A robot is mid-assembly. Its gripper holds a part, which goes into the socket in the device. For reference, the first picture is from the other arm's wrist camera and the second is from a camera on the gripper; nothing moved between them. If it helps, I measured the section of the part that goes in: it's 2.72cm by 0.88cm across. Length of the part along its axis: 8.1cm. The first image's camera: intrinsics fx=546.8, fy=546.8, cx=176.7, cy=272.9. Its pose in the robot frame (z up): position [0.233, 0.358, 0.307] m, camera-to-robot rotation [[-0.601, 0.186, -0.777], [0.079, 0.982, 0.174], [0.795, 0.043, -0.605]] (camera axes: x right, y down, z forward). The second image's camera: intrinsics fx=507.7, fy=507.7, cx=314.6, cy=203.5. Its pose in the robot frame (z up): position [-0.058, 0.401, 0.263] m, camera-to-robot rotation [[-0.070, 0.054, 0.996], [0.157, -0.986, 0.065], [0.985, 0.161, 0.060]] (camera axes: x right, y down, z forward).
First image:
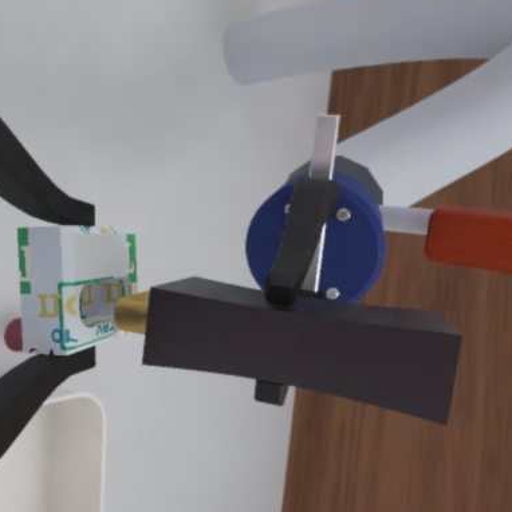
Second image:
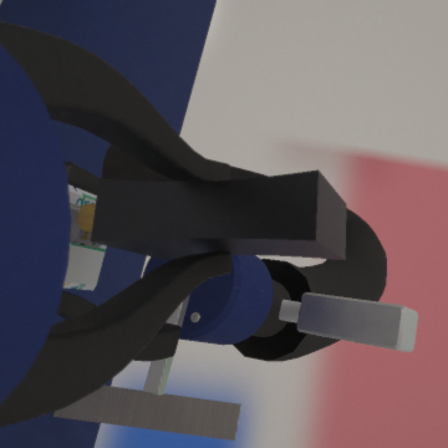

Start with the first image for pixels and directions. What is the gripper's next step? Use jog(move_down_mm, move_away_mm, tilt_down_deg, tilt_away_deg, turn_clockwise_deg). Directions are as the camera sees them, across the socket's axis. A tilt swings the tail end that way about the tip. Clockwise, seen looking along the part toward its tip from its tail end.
jog(-2.1, -0.3, -8, -6, -1)
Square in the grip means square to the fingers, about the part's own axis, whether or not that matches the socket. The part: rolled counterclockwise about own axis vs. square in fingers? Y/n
No
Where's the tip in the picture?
(132, 308)
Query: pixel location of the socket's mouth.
(108, 300)
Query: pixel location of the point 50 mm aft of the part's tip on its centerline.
(311, 338)
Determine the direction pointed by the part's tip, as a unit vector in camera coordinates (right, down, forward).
[-0.95, -0.14, 0.29]
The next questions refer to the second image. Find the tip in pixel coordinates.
(103, 223)
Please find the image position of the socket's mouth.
(82, 226)
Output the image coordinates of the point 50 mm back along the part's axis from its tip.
(239, 221)
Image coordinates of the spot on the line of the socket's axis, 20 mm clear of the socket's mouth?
(134, 235)
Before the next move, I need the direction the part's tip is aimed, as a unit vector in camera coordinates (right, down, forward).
[-0.97, 0.02, 0.25]
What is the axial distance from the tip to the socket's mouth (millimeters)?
7.7 mm
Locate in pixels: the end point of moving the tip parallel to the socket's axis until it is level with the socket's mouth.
(84, 220)
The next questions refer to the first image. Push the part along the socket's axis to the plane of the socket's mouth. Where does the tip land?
(108, 308)
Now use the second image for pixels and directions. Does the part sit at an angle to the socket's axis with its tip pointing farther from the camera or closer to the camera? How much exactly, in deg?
Farther, 4°
